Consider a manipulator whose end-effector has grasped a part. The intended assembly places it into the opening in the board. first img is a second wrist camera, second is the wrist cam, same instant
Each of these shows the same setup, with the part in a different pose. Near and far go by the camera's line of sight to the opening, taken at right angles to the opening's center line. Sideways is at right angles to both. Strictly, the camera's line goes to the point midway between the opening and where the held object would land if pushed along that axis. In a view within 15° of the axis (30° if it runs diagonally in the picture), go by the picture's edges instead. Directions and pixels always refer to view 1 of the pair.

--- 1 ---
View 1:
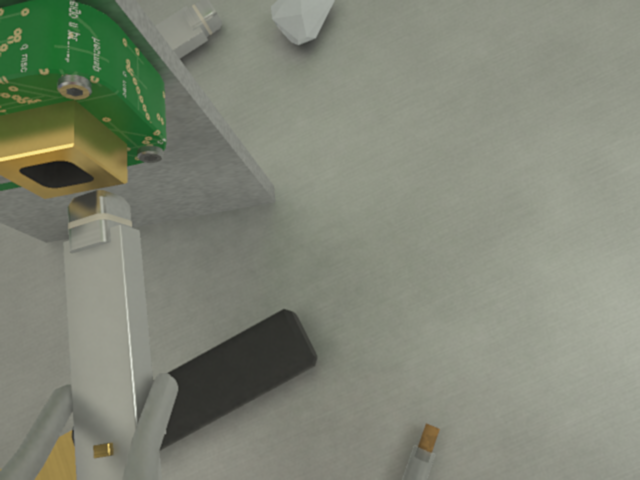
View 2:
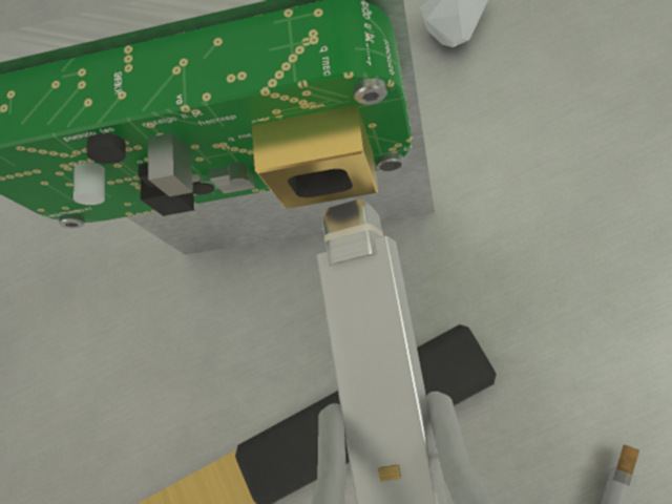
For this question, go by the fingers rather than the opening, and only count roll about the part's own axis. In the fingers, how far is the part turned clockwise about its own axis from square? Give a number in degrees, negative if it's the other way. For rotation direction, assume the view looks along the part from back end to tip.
-18
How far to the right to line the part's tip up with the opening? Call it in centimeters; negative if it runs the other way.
-0.79
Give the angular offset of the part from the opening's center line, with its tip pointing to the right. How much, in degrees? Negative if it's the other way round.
-4
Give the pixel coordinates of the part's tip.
(98, 198)
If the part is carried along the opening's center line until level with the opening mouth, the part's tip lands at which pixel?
(98, 188)

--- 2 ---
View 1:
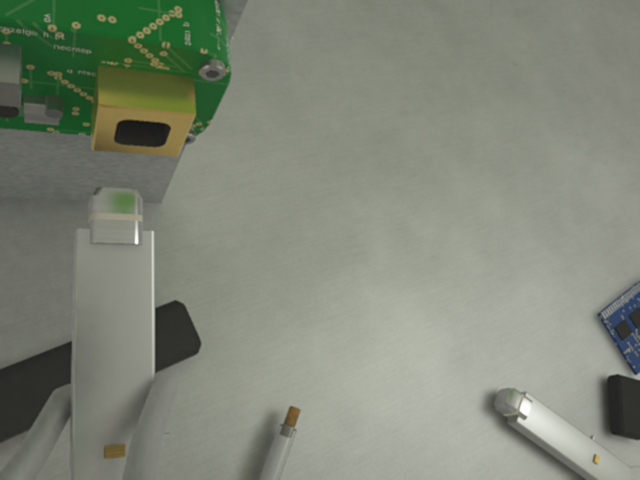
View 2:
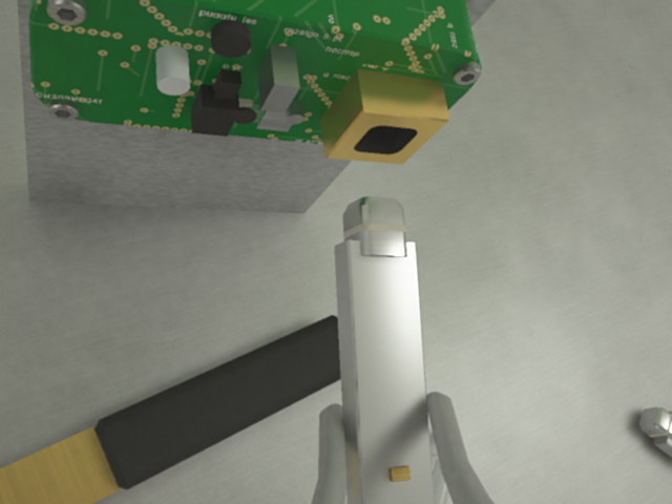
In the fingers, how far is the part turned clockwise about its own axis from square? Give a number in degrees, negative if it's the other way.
29
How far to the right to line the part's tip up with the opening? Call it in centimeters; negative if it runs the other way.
0.59
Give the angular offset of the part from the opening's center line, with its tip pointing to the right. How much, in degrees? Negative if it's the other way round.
2
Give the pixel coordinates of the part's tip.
(115, 192)
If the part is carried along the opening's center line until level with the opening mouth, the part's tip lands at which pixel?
(114, 129)

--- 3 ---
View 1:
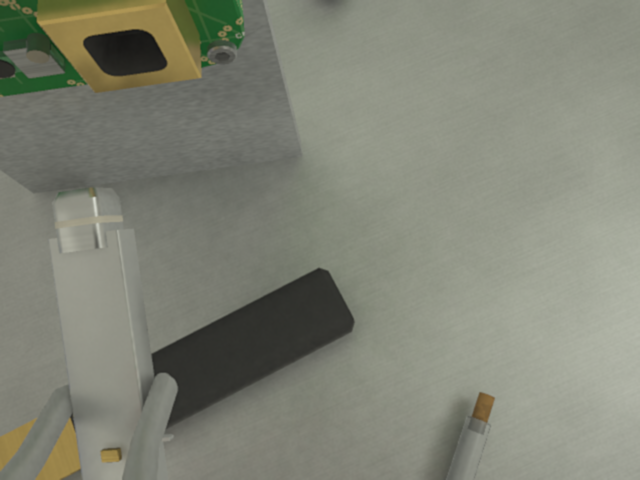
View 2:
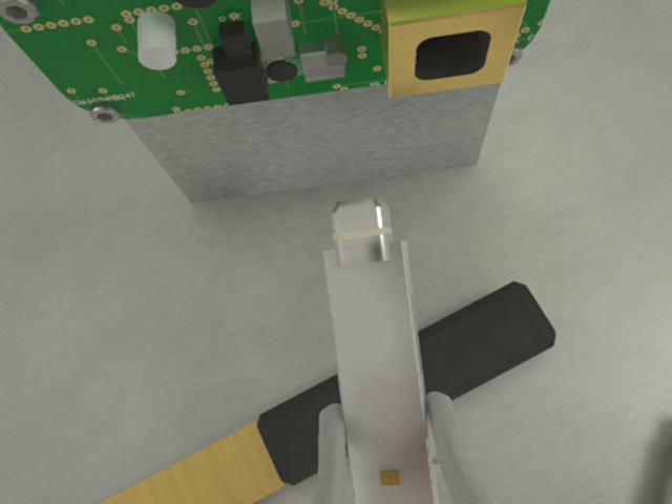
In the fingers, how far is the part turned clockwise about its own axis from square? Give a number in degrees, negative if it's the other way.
-9
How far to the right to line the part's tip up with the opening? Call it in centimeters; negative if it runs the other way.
0.68
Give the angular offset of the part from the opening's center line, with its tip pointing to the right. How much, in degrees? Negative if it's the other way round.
-8
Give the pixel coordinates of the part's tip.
(85, 190)
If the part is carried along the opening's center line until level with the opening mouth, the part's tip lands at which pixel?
(86, 133)

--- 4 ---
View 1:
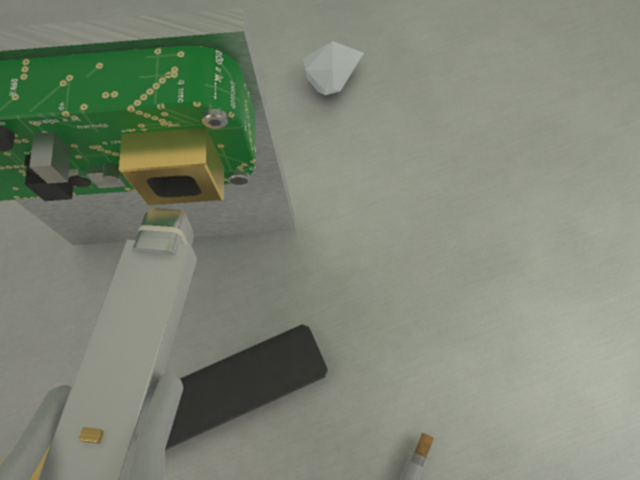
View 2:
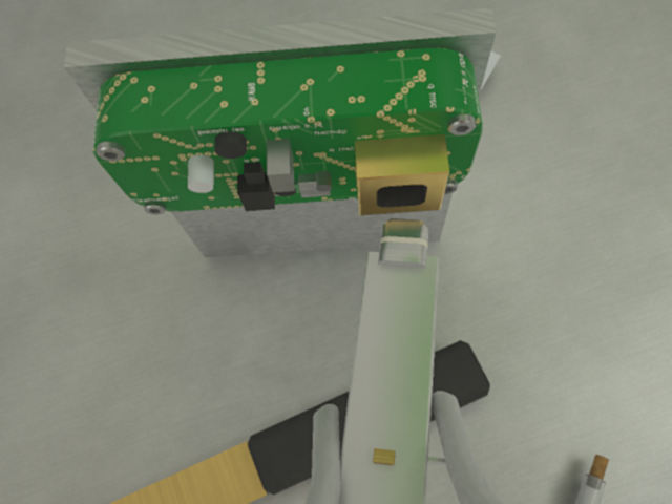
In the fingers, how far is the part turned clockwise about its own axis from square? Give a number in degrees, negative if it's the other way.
2
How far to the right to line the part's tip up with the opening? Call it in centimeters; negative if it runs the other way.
0.04
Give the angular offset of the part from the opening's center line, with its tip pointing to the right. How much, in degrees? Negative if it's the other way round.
13
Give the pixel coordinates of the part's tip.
(171, 219)
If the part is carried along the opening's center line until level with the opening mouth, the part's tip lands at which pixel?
(173, 184)

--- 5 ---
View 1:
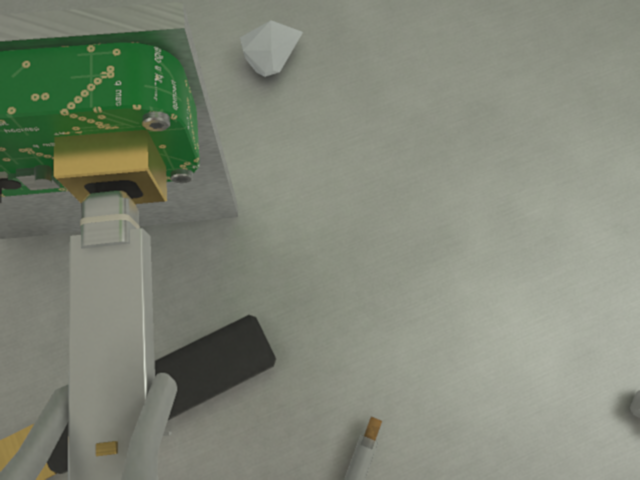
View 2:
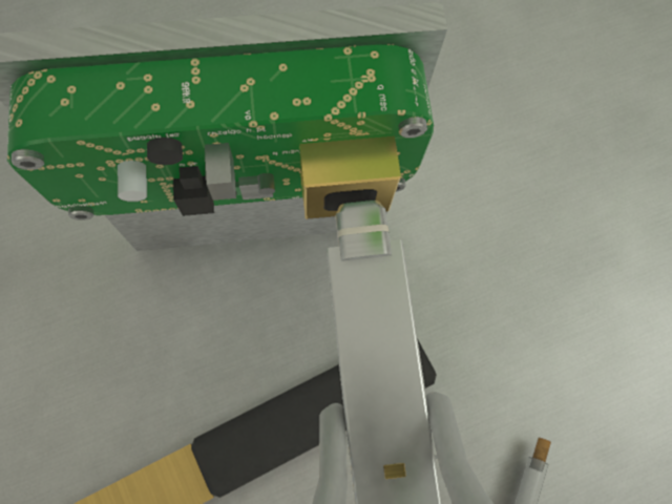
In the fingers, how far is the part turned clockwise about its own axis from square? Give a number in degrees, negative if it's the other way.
4
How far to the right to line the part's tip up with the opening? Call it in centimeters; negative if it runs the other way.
0.09
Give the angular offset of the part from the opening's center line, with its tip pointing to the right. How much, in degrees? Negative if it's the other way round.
0
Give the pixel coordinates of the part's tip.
(110, 199)
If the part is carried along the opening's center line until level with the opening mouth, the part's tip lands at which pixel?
(110, 179)
